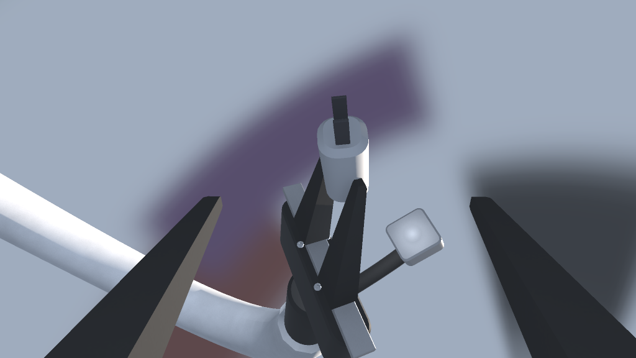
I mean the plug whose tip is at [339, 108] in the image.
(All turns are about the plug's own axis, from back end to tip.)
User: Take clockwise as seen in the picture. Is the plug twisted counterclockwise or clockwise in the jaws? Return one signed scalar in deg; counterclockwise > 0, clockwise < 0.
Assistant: -20
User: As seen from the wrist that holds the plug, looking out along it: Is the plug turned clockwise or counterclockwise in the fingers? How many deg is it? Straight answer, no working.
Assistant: Counterclockwise, 20 degrees
